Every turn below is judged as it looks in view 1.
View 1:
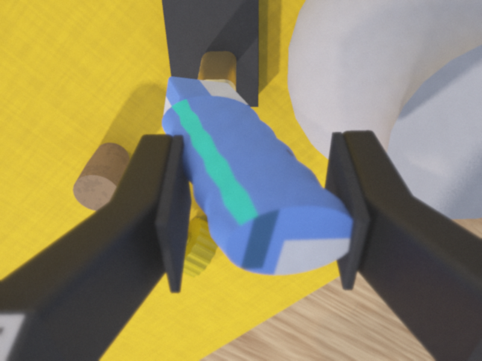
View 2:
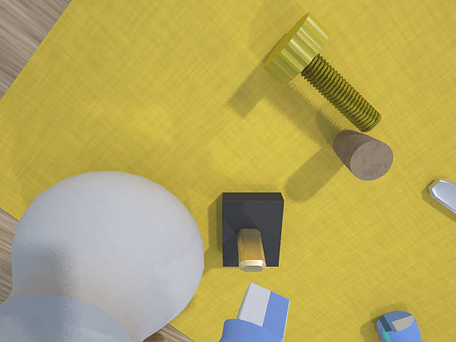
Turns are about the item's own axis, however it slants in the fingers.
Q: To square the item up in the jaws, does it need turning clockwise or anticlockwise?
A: anticlockwise

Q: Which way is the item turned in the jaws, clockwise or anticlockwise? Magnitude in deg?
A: clockwise, 14°
